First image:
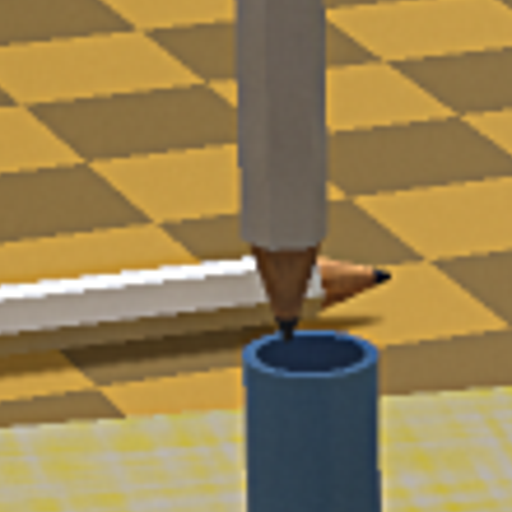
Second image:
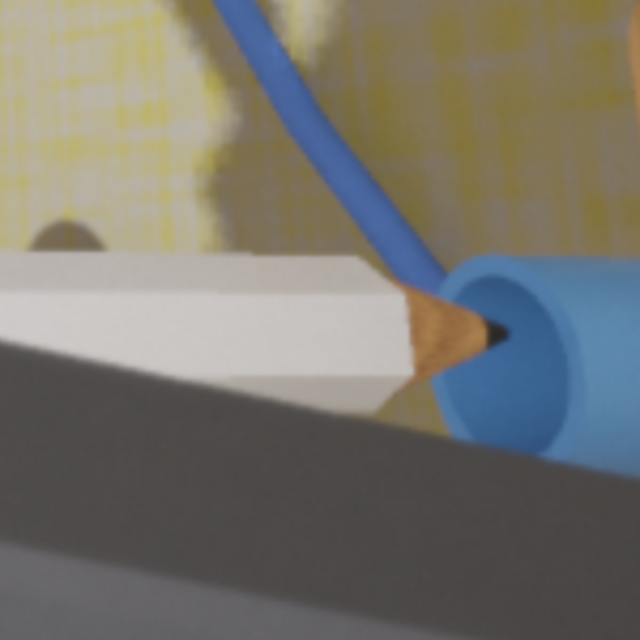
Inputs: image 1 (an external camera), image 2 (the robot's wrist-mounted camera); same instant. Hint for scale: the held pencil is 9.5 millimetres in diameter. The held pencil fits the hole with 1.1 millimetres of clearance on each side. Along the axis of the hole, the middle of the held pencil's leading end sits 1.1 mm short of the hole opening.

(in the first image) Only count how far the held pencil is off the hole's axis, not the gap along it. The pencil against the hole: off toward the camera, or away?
away
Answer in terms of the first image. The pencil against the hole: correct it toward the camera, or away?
toward the camera
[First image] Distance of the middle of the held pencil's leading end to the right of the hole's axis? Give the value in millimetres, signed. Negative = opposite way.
-2.4
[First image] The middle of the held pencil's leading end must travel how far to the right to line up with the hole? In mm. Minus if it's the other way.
2.4
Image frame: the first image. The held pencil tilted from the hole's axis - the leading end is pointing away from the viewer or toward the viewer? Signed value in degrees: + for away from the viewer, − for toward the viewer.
0.0
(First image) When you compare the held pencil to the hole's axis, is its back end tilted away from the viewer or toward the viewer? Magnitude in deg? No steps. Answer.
0.0°
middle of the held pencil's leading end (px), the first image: (287, 339)
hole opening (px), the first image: (310, 353)
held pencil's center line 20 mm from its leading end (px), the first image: (283, 161)
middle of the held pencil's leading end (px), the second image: (505, 333)
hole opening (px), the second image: (502, 366)
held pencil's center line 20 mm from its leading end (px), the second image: (260, 333)
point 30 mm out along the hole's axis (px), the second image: (129, 369)
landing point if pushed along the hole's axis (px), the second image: (517, 333)
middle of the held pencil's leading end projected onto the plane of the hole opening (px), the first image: (287, 349)
